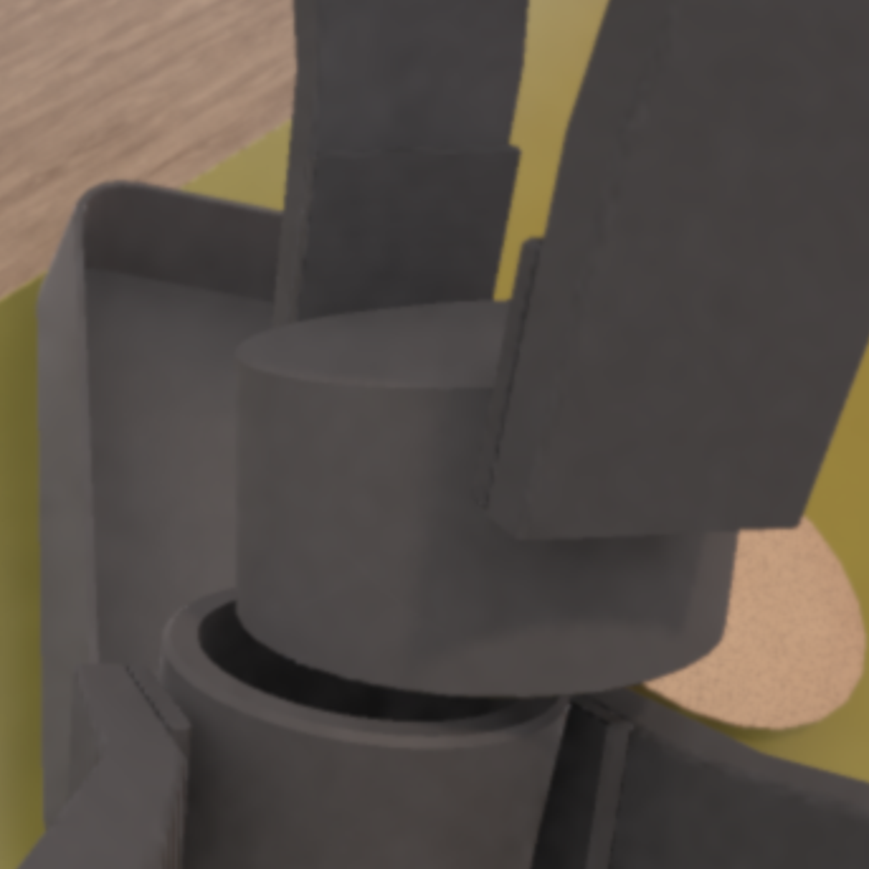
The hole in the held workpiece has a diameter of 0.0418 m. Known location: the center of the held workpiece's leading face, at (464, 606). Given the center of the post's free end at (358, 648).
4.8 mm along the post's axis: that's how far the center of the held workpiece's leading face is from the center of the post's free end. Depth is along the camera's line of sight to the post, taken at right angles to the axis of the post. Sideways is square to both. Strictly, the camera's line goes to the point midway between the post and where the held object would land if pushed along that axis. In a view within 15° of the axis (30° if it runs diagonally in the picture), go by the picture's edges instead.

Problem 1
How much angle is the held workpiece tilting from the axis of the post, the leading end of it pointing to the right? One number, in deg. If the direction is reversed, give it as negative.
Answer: 7
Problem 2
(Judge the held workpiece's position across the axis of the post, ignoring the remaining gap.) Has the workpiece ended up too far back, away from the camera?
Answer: Yes
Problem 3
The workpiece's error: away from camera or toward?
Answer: Away from the camera.
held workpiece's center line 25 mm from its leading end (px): (478, 371)
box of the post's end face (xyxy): [171, 581, 562, 735]
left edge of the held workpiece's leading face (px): (239, 596)
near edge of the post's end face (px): (337, 727)
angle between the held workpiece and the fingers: 8 deg
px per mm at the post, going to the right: 9.9
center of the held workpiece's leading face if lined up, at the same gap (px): (365, 607)
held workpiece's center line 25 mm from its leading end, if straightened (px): (511, 372)
